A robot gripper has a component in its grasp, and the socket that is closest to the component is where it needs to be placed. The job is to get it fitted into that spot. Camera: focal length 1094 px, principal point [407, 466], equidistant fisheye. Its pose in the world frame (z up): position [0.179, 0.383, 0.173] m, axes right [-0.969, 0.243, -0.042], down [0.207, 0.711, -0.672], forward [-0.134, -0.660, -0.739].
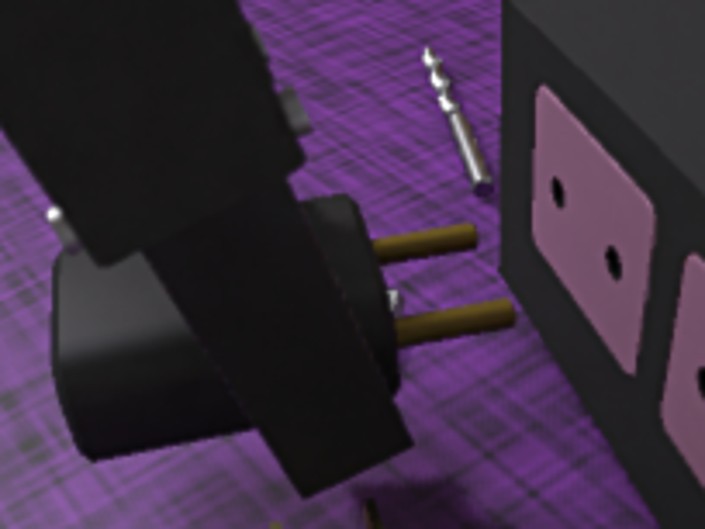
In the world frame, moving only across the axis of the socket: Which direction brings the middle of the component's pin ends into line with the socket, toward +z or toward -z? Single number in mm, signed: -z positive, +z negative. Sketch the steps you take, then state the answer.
Move toward the bottom of the picture ≈ -3.6 mm, along [-0.05, 0.63, -0.78]
Move further from the camera ≈ -2.5 mm, along [0.06, -0.77, -0.63]
z: -3.6 × -0.78 + -2.5 × -0.63 = 4.4 mm
=> -4.4
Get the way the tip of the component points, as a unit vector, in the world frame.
[-1.00, 0.02, 0.01]
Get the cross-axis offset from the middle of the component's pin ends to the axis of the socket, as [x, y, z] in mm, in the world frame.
[0.0, -0.3, 4.4]
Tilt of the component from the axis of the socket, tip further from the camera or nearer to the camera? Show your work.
If it were straight, the component would be seen about 73° from end-on
It's seen about 77° from end-on
Its back end leans 77 - 73 = 4° further from the camera, so its tip points nearer to the camera
=> Nearer
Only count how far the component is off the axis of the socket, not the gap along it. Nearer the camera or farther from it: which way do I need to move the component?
Nearer the camera.
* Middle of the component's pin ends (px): [493, 272]
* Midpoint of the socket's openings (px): [585, 226]
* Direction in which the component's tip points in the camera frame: [0.97, -0.20, 0.12]
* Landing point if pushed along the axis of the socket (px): [584, 252]
